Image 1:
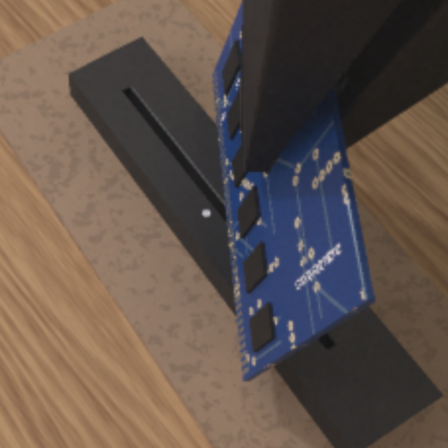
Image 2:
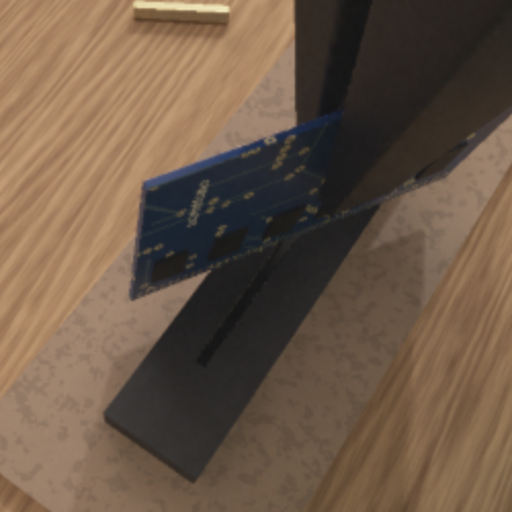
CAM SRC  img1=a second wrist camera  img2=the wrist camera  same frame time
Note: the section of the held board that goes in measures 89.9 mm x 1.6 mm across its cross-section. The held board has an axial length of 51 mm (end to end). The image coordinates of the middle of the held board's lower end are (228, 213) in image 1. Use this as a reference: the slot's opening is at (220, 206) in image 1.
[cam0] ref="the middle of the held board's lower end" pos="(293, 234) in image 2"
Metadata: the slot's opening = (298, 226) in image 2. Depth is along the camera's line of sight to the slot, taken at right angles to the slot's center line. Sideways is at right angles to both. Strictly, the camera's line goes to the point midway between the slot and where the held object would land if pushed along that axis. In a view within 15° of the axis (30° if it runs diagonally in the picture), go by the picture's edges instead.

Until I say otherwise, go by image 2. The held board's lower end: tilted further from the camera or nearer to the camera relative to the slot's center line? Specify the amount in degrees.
4° further
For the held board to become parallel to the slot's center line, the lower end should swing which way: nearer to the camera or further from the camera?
nearer
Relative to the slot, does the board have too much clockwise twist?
Yes.
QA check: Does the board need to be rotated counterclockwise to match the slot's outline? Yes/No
Yes
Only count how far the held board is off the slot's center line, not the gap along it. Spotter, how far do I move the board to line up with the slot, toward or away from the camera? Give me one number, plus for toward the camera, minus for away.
-3.2 mm
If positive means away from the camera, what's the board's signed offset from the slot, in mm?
-3.2 mm
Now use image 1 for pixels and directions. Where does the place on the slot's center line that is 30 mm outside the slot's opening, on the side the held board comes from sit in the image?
(249, 131)
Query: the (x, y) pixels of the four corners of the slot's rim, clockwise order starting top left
(125, 93), (133, 89), (332, 339), (324, 345)
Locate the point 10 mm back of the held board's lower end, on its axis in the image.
(242, 192)
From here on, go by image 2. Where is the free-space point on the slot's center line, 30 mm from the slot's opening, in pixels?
(337, 145)
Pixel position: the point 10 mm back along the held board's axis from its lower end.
(307, 215)
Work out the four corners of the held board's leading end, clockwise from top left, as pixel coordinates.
(137, 292), (433, 176), (436, 181), (139, 298)
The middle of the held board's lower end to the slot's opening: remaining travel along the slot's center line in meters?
0.0005 m
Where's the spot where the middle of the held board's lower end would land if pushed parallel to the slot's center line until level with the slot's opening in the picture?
(292, 235)
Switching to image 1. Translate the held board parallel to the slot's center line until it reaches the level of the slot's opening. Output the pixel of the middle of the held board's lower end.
(228, 214)
